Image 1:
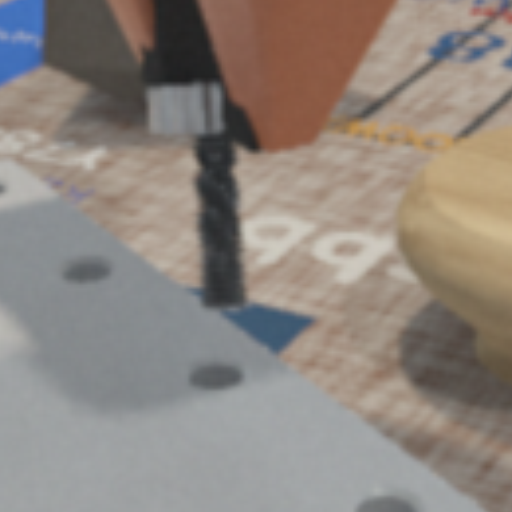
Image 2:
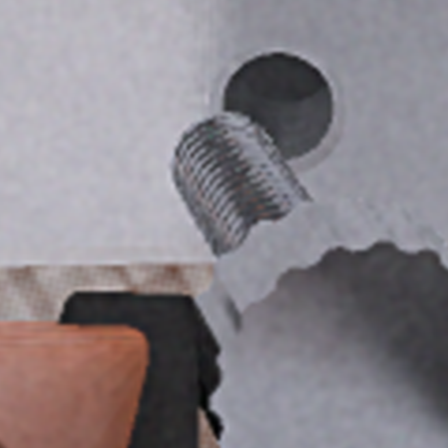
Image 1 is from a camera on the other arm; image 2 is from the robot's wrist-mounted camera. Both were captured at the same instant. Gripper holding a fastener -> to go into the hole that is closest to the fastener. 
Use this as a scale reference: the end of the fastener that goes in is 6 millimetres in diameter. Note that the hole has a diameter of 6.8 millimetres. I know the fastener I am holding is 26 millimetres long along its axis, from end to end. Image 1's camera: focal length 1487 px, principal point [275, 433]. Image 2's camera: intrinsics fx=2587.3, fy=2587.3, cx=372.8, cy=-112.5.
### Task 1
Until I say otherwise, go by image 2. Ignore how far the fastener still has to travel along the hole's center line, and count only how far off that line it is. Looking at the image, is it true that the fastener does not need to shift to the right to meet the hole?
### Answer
No
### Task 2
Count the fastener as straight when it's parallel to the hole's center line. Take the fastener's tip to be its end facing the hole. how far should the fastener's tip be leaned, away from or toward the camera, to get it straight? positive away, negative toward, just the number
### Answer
+5.1°
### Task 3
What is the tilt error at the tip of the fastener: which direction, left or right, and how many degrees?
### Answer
Left, 19.3°
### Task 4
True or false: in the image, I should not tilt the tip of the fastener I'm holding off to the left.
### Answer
True
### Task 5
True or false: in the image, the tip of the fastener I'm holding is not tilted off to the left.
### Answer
False
